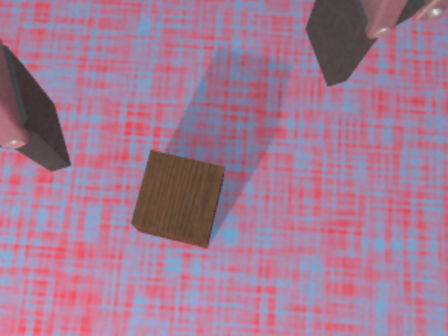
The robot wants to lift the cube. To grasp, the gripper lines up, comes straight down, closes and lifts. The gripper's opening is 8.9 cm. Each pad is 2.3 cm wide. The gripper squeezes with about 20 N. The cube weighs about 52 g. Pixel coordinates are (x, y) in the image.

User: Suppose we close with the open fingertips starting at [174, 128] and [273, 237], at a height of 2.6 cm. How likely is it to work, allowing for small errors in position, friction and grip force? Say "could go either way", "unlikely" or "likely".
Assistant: unlikely
